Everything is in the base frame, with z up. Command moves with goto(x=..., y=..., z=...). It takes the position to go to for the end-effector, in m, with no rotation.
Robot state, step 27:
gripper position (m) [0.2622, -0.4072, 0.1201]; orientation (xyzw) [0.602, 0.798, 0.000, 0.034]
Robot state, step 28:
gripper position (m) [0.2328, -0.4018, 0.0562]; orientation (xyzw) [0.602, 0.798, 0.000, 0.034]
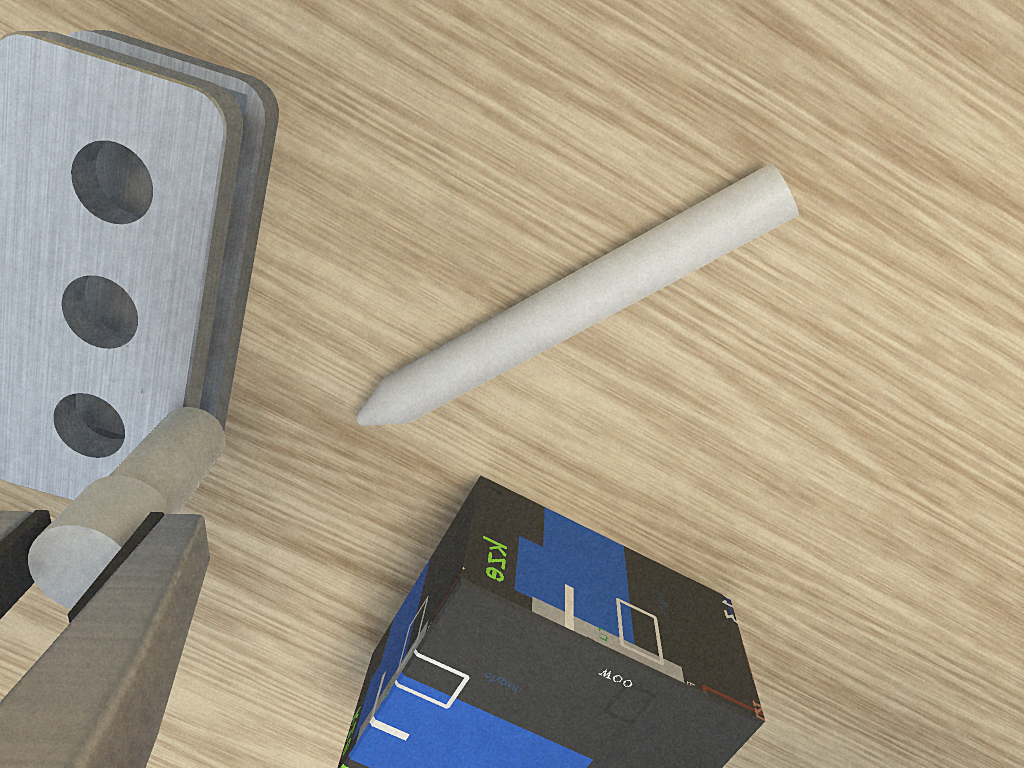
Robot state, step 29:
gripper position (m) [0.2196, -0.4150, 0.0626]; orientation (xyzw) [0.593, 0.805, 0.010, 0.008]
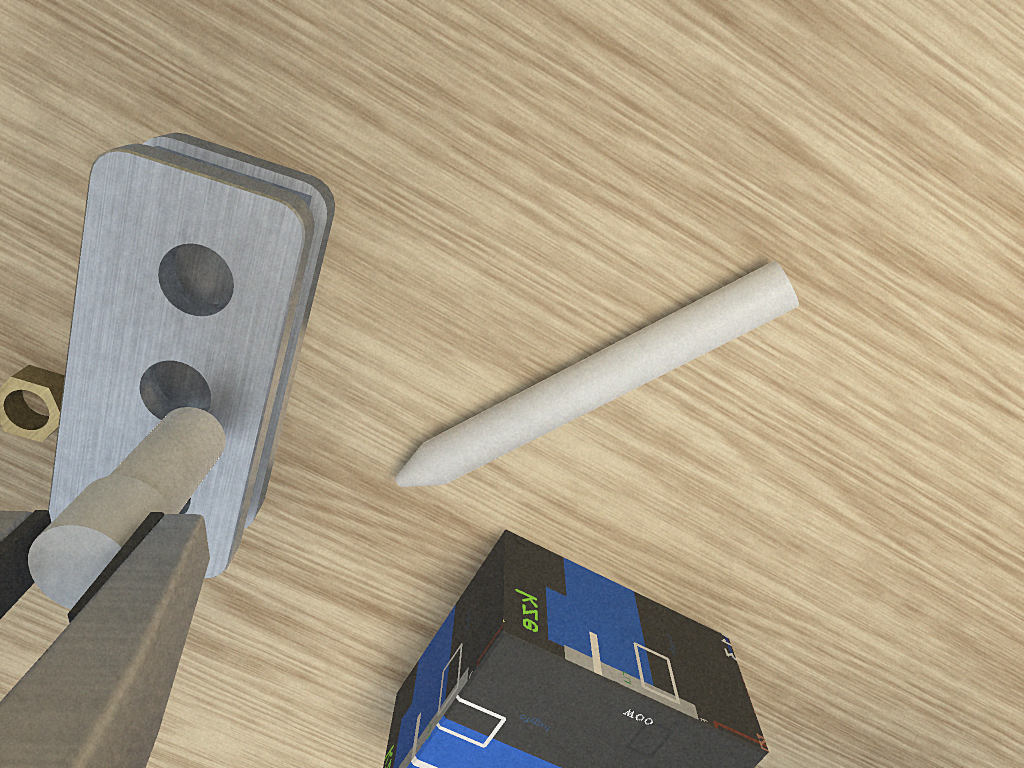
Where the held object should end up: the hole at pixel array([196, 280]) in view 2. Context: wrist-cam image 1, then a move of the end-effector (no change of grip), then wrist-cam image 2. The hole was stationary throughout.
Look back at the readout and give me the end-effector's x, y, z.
[0.2196, -0.4150, 0.0626]
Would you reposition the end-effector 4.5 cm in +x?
goto(x=0.2646, y=-0.4150, z=0.0626)
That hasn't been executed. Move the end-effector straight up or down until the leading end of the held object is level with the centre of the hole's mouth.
goto(x=0.2196, y=-0.4150, z=0.0559)
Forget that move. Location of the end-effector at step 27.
[0.2622, -0.4072, 0.1201]
